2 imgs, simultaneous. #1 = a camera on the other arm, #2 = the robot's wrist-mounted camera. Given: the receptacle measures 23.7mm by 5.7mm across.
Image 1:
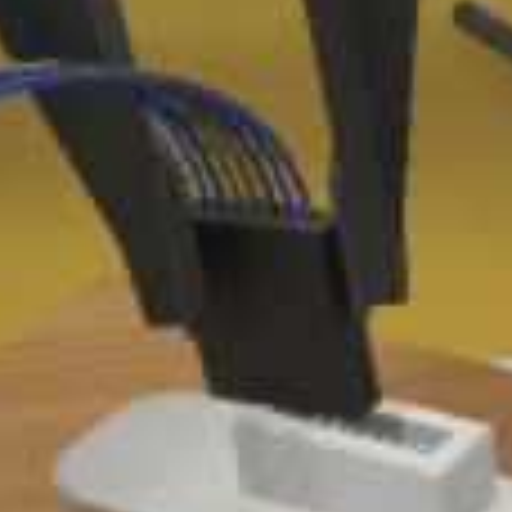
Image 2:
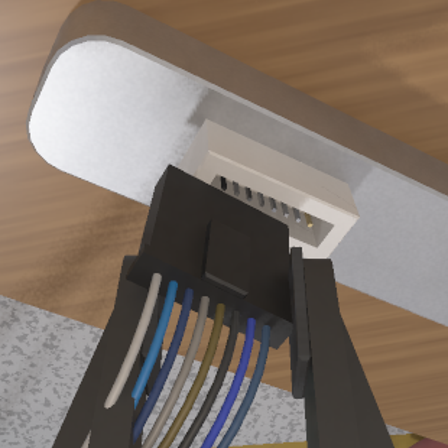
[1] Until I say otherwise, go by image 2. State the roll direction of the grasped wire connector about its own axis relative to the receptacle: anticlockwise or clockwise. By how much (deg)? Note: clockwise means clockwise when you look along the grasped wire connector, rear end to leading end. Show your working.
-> Across its leading end, its midline runs from (162, 173) to (280, 234)
Matched to the receptacle, that would run from (161, 174) to (281, 233)
So it's rolled about 1° clockwise
So: 1° clockwise
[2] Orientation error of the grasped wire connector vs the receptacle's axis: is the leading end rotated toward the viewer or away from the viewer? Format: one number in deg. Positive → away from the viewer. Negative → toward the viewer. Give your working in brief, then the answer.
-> If it were straight, the grasped wire connector would be seen about 35° from end-on
It's seen about 33° from end-on
Its rear end leans 35 - 33 = 2° toward the viewer, so its leading end points away from the viewer
So: 2
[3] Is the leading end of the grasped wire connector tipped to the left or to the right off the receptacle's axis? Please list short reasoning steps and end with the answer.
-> Leading end at (222, 205)
20 mm back along its center line: (215, 279)
If it were straight, that would be at (230, 283)
The difference has a component of 14.4 px to the left
At about 6.86 px/mm, that's 14.4 / 6.86 = 2.1 mm
Its rear end leans asin(2.1 / 20) = 6° that way, so its leading end points to the right
So: right
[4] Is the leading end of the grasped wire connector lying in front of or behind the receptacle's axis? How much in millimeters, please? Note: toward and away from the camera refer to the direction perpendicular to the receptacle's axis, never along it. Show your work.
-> Image 2: leading end at (222, 205), receptacle at (269, 212)
Image 1: leading end at (295, 401), receptacle at (360, 421)
Let g be the gap along the axis, d the offset away from image 2's camera, and s the offset to the right in image 2
s ≈ -7.6 mm
In image 2 it looks -2.7 mm out along the axis: 0.59 g + 0.81 d + 0.04 s = -2.7
In image 1 it looks 3.2 mm out along the axis: 0.86 g - 0.52 d + 0.01 s = 3.2
Solving: g = 1.4 mm, d = -4.0 mm
So: 4.0 mm in front
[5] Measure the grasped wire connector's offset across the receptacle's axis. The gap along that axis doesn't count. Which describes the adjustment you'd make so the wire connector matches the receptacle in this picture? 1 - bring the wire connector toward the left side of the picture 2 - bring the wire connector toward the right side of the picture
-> 2
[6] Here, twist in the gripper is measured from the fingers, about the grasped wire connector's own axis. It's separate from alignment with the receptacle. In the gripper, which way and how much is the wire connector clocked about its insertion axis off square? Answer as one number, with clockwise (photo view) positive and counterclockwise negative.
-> 29°
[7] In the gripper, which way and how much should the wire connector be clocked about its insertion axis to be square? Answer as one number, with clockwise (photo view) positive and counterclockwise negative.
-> -29°
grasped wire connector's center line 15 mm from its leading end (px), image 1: (269, 291)
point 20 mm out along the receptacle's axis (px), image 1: (346, 274)
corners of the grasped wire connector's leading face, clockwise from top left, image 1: (210, 399), (233, 379), (383, 403), (360, 423)
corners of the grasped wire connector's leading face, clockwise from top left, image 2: (169, 162), (288, 224), (272, 244), (155, 185)
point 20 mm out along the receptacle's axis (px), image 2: (283, 289)
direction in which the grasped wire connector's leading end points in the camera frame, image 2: [0.05, -0.56, 0.83]
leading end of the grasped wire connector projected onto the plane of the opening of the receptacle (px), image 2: (222, 200)
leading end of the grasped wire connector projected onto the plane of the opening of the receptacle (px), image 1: (296, 411)
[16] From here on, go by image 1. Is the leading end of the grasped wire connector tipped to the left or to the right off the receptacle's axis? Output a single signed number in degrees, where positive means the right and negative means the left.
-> 6
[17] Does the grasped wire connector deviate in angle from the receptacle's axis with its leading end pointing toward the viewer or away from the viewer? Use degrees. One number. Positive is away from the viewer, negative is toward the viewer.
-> -3
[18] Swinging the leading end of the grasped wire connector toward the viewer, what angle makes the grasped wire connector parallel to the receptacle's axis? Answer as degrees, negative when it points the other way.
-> -3
